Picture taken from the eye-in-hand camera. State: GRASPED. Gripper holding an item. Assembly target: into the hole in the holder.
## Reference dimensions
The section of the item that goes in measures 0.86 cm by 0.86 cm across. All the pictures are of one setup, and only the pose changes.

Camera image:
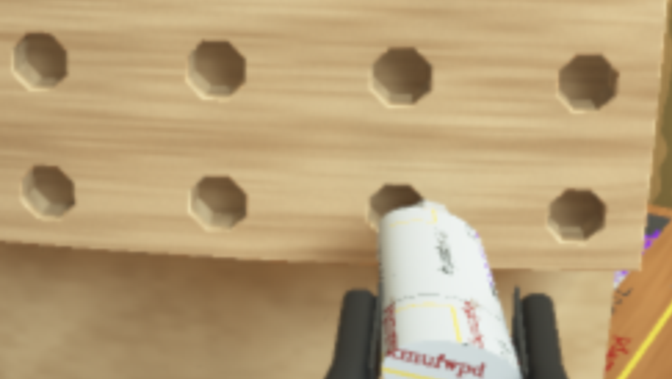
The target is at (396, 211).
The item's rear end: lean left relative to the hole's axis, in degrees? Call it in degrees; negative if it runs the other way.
-3
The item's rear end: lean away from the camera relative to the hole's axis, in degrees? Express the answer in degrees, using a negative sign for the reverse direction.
-6
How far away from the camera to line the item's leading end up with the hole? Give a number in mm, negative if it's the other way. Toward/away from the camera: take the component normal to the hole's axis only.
-1.1
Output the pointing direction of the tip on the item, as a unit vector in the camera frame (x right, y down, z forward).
[-0.07, -0.12, 0.99]

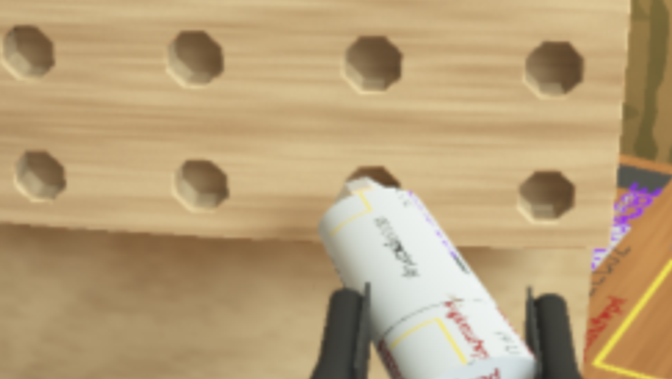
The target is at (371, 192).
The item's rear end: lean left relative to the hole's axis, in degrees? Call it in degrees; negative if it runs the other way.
-17
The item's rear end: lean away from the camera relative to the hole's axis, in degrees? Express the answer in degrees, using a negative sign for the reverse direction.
-5
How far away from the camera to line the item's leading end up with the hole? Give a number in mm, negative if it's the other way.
3.8
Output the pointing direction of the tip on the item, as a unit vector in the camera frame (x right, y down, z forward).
[-0.30, -0.23, 0.92]

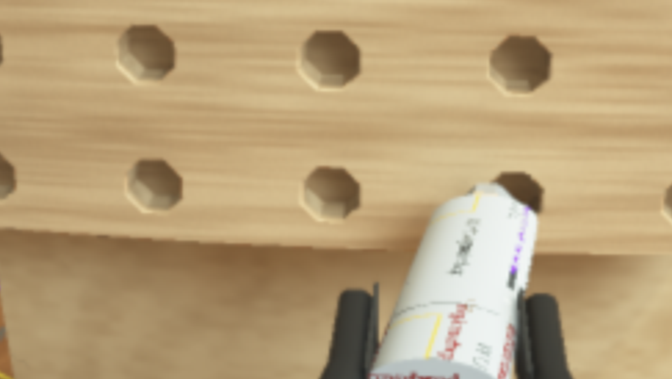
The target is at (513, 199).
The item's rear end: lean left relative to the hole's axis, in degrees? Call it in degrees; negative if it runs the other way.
7
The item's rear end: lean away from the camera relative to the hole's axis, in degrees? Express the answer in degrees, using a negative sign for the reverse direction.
-4
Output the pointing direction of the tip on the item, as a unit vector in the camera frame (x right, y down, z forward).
[0.14, -0.21, 0.97]

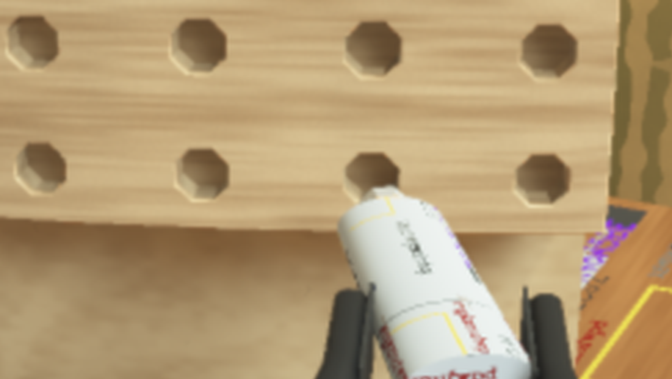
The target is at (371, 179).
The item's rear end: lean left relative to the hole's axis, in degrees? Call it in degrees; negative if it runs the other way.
-11
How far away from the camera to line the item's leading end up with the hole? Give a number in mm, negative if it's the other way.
0.2
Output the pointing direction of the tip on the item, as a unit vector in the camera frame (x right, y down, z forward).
[-0.23, -0.19, 0.95]

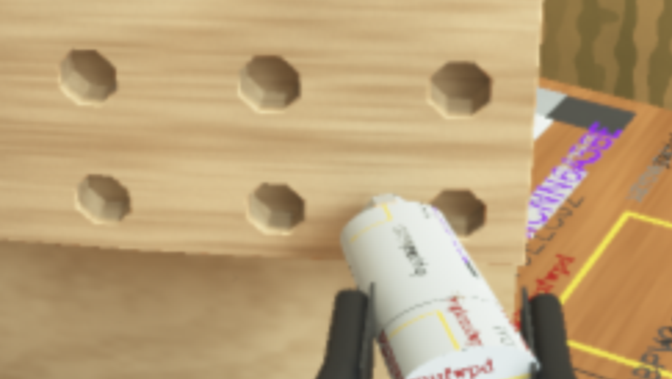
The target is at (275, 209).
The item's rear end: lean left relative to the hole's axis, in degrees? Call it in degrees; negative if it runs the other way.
-10
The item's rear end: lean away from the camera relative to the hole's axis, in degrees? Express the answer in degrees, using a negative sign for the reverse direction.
-16
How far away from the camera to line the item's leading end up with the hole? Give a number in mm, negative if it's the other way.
4.4
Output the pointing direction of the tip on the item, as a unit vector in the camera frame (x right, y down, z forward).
[-0.22, -0.16, 0.96]
